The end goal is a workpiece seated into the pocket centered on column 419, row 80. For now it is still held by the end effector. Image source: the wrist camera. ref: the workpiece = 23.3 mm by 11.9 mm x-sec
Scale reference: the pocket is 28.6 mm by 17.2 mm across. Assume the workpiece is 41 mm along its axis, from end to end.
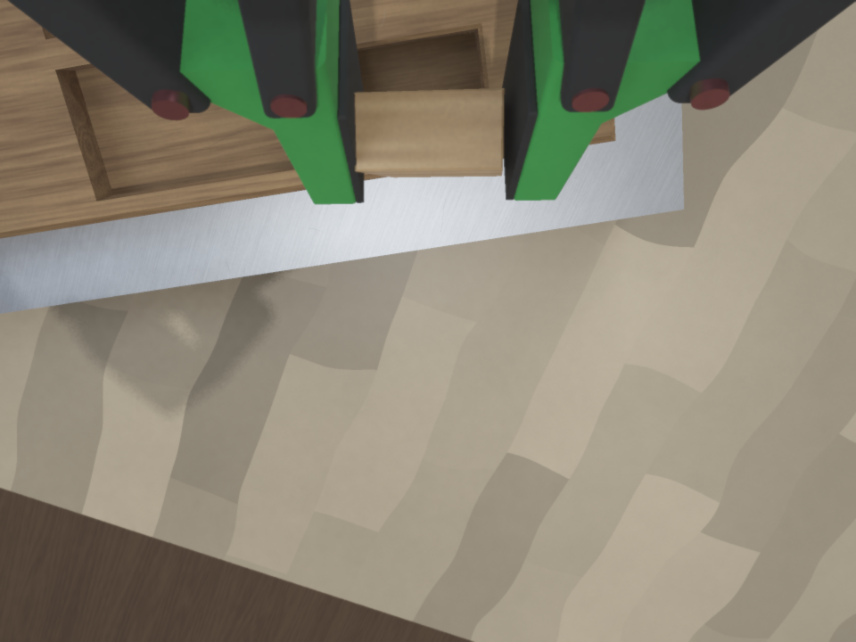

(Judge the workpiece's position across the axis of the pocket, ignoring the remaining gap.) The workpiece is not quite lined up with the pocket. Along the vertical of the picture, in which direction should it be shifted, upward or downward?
Upward
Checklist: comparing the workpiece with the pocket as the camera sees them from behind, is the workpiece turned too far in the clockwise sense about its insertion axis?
Yes
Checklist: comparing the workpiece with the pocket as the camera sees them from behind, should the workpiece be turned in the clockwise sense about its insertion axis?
No
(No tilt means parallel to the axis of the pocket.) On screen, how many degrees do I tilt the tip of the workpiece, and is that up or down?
9°, up
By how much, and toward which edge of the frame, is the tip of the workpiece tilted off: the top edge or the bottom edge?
9° toward the bottom edge
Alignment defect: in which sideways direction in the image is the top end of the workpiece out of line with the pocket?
Left
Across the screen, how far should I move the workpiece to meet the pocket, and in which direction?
6.0 mm to the left
